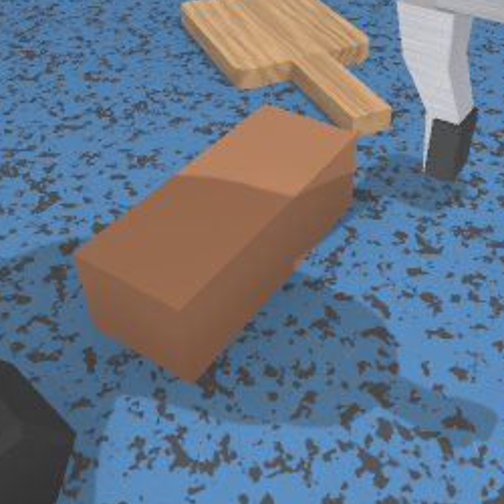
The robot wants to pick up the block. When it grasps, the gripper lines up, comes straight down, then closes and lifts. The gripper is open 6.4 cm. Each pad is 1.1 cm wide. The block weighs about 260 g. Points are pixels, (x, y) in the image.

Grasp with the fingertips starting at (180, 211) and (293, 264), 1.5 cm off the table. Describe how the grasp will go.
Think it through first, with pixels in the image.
Way in: clear.
The fingers overlap it by 2.8 cm from their tips.
Width at the pads: 5.2 cm
Once gripped, the pads press on it head-on.
Weight: about 260 g
Center of mass: (234, 225), 0.1 cm horizontally from the middle of where it's gripped
The pads can hold that.
Answer: It's held firmly, and lifts cleanly.
